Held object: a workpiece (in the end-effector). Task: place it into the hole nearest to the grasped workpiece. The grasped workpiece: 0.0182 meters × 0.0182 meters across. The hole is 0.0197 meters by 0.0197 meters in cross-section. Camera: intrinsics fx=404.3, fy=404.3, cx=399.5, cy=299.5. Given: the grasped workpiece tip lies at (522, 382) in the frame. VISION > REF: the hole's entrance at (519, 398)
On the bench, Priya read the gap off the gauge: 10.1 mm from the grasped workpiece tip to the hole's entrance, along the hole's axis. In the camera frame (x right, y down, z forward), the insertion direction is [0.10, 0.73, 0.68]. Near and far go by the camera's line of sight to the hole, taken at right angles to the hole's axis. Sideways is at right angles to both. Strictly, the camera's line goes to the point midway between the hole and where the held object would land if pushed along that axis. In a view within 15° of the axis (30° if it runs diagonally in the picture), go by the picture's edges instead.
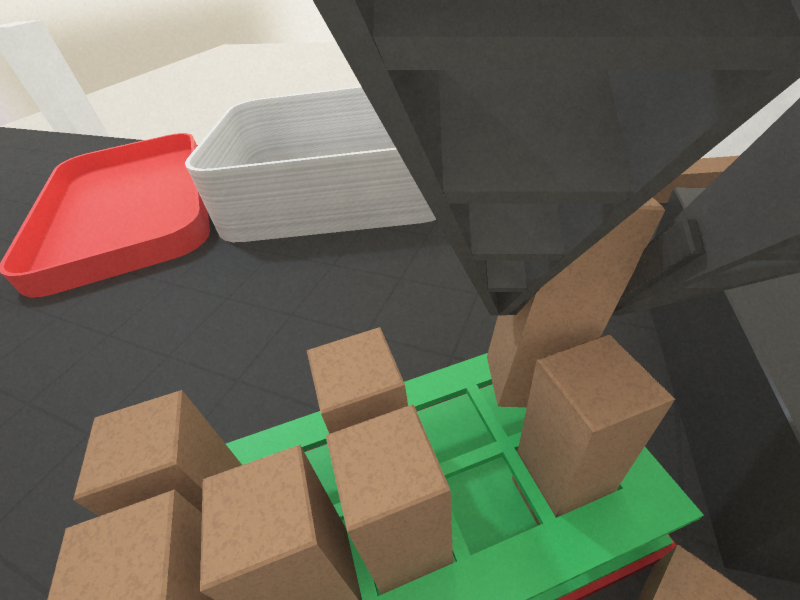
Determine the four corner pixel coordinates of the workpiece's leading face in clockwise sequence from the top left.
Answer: (488, 359), (543, 361), (560, 408), (498, 406)

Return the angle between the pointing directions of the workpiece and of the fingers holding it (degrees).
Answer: 31

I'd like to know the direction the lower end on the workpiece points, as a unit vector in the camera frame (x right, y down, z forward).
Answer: [-0.05, 0.77, 0.64]

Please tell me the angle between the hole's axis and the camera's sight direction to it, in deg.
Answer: 34

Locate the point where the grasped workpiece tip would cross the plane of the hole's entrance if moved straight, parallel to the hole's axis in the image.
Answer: (518, 401)

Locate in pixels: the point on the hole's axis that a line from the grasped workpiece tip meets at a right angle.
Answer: (523, 379)

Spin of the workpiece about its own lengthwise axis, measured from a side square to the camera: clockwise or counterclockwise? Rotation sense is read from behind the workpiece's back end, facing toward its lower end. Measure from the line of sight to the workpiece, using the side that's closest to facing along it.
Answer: counterclockwise

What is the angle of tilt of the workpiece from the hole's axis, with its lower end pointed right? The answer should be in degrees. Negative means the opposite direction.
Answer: -7

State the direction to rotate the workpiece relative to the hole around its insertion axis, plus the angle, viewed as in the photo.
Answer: counterclockwise, 19°

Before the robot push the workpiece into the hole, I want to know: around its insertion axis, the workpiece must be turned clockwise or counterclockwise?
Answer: Counterclockwise

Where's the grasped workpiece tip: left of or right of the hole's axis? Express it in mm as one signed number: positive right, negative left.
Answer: 0

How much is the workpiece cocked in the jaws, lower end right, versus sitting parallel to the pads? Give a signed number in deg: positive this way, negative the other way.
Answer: -3

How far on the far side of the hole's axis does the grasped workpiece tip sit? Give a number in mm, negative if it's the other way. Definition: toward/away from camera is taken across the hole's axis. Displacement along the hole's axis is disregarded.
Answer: -1

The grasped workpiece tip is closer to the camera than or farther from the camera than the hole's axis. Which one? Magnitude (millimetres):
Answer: 1 mm closer

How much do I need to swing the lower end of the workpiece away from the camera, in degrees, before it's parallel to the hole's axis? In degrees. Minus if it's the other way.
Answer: 6
